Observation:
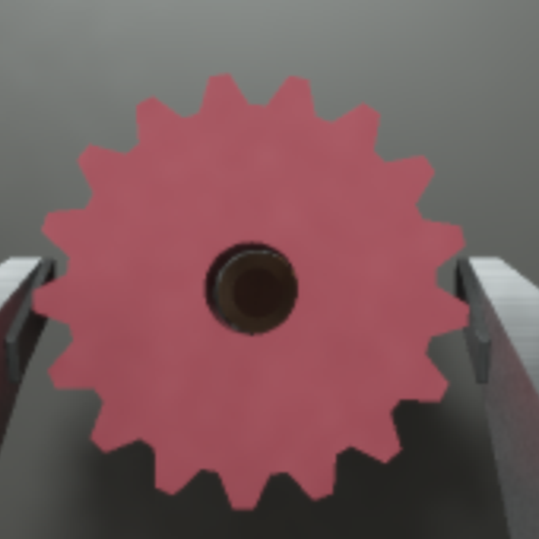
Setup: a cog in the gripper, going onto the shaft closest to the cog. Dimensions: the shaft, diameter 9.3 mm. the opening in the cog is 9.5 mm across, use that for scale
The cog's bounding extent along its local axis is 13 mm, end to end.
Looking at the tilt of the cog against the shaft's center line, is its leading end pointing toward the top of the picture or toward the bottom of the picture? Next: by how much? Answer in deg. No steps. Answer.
Down, 4 degrees
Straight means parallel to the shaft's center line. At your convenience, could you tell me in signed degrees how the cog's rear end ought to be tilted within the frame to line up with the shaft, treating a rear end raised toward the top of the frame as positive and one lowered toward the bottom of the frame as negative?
-4°
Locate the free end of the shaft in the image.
(257, 293)
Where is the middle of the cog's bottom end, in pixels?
(256, 293)
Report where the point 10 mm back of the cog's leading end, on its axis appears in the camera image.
(252, 289)
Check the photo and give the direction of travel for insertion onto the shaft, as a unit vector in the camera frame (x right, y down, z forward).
[0.00, 0.00, 1.00]
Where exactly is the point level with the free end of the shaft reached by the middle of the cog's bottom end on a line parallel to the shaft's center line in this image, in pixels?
(257, 292)
